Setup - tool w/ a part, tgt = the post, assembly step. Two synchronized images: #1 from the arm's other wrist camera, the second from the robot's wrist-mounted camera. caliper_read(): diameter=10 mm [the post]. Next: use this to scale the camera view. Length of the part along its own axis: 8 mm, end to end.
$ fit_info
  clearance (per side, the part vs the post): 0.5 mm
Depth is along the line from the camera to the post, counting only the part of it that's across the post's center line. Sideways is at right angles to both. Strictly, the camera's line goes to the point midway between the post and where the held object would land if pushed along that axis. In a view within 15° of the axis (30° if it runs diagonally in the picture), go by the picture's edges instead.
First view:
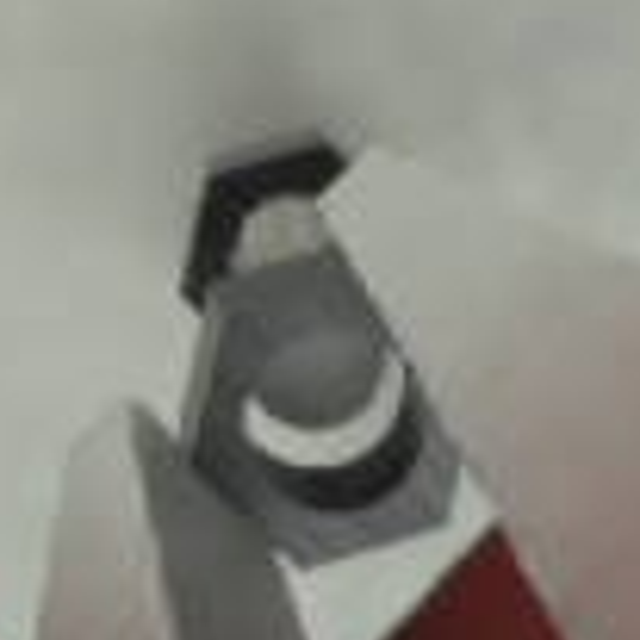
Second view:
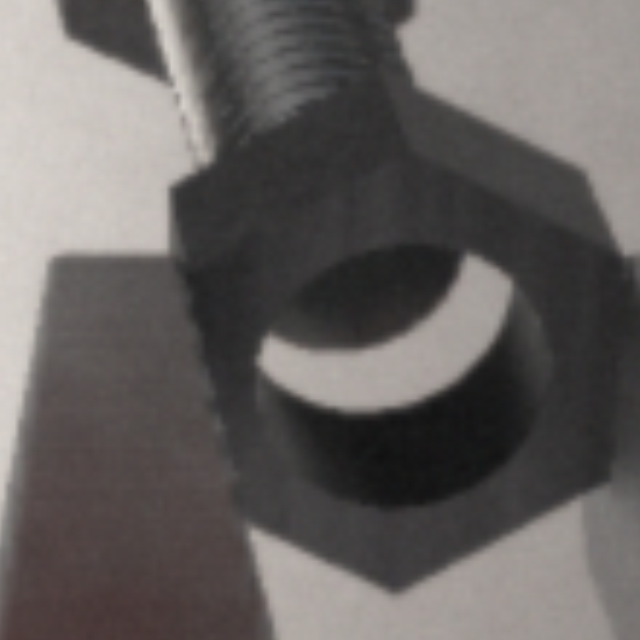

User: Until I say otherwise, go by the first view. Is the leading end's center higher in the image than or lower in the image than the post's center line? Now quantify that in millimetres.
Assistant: 0.6 mm lower
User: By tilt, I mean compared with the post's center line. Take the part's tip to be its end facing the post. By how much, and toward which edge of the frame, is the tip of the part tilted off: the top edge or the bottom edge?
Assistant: 2.5° toward the top edge
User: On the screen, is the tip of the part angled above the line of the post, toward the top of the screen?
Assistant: Yes
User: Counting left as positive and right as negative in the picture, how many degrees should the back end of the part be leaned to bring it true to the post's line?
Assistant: 5.5°
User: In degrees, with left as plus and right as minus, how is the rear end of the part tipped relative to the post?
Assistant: -5.5°
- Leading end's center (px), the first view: (316, 380)
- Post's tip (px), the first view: (311, 356)
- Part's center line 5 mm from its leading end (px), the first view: (327, 404)
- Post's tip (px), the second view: (348, 253)
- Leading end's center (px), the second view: (371, 284)
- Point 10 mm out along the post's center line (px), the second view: (391, 384)
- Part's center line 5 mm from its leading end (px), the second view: (389, 338)
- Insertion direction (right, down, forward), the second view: [-0.04, -0.53, 0.85]
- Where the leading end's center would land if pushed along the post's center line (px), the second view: (357, 240)
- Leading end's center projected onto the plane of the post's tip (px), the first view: (314, 366)
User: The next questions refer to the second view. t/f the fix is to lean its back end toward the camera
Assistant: false
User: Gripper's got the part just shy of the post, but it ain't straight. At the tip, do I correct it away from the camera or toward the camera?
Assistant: Toward
